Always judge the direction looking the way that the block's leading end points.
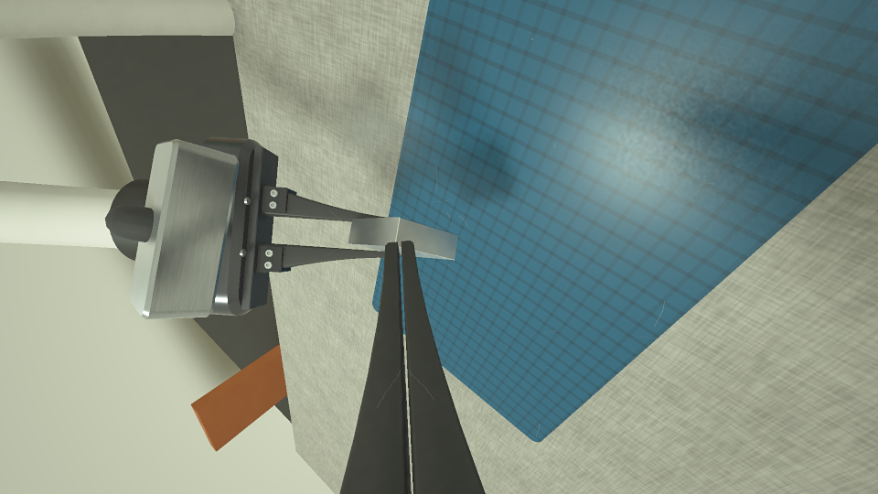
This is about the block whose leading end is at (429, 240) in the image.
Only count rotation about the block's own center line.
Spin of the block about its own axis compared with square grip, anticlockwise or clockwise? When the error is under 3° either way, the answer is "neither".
anticlockwise
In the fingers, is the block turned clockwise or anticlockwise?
anticlockwise
